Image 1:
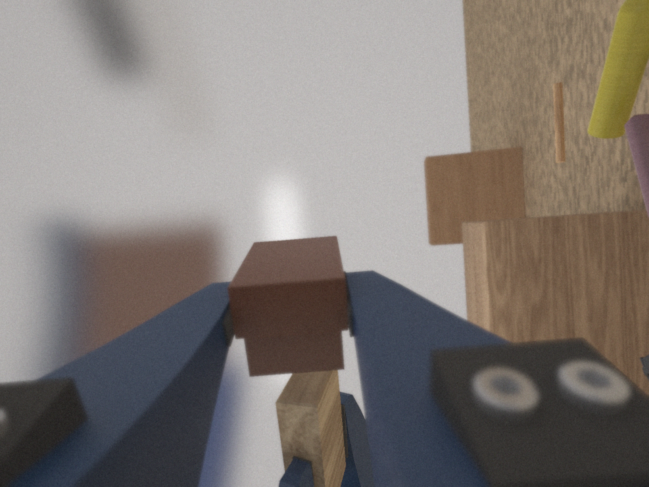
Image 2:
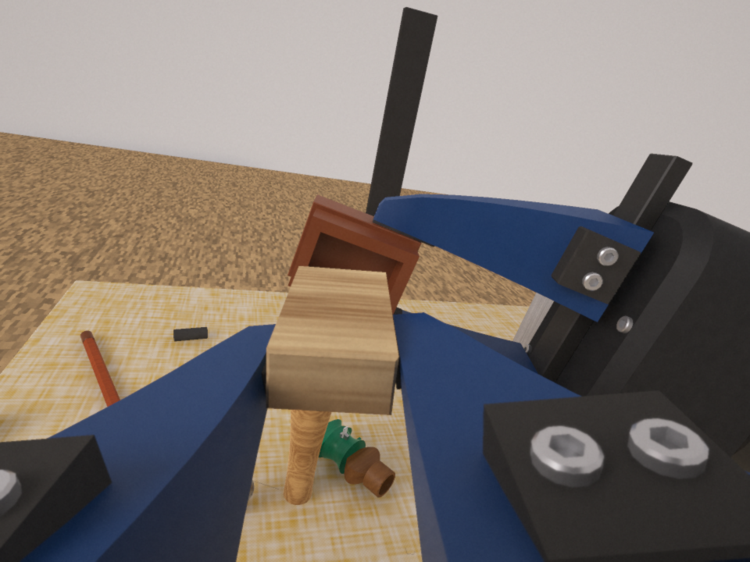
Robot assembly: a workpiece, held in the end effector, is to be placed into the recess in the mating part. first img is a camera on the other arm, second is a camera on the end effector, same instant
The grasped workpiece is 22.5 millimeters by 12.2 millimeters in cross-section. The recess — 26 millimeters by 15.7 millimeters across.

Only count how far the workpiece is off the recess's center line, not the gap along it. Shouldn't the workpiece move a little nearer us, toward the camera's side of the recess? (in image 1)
Yes
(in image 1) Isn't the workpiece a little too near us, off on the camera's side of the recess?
No
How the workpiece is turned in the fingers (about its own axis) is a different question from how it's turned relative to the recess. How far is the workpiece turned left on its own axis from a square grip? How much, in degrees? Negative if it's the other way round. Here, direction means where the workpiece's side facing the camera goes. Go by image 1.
-9
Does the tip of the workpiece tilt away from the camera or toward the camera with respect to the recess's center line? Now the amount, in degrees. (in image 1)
0°
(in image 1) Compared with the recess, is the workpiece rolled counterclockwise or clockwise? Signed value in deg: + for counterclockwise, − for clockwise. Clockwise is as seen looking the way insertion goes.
17
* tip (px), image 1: (308,378)
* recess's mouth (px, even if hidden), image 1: (300,337)
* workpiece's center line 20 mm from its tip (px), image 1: (314,433)
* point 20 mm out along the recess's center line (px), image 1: (306,398)
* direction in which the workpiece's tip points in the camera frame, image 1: [-0.08, -0.96, -0.27]
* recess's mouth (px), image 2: (353,271)
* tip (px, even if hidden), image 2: (341,290)
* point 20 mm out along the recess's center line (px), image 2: (351,297)
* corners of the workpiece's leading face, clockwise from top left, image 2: (301,267), (383,273), (379,311), (300,306)
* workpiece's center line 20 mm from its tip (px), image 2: (337,324)
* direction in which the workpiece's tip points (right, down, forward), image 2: [-0.03, -0.36, 0.93]
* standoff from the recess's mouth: 15 mm
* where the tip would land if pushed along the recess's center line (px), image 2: (343,270)
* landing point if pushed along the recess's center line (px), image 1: (303,332)
